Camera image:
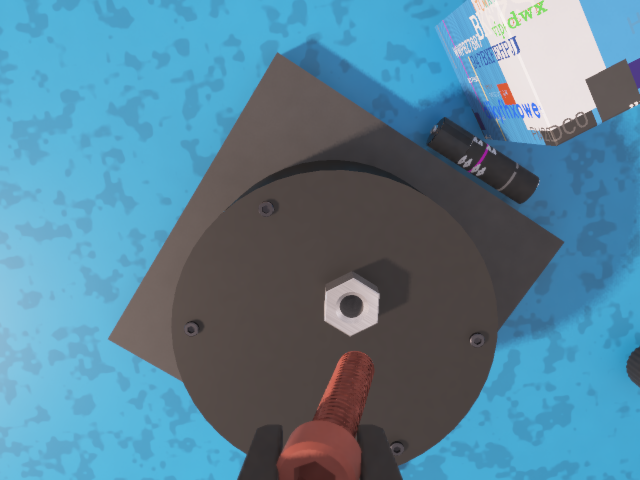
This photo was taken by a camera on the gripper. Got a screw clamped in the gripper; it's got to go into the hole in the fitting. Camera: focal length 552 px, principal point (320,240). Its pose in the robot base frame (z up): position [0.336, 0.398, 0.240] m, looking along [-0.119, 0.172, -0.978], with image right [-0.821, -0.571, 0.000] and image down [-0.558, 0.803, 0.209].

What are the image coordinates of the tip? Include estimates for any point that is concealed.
(356,367)
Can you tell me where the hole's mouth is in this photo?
(351,307)
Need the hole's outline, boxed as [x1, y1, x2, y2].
[339, 296, 364, 319]
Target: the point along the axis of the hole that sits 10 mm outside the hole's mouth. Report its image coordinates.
(353,318)
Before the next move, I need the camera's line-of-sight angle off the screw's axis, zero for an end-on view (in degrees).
28
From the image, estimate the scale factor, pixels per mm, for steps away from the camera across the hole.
2.8
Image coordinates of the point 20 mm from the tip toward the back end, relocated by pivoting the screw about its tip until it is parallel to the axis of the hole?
(363,416)
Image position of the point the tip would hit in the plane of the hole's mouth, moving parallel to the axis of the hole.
(342,275)
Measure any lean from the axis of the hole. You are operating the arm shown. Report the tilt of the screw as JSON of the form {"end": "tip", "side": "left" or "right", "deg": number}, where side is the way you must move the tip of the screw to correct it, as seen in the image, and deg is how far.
{"end": "tip", "side": "left", "deg": 13}
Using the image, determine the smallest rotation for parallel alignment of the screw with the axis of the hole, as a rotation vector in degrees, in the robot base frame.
[9, -10, 0]
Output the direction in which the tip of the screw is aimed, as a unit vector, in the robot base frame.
[-0.17, -0.15, -0.97]
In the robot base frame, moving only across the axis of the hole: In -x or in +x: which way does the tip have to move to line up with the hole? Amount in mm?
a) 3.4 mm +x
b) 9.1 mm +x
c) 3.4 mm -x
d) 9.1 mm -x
d
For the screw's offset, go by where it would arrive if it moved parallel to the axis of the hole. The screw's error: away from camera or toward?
Toward the camera.
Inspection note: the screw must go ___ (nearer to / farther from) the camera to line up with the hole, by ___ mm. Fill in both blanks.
Farther from, 11.8 mm
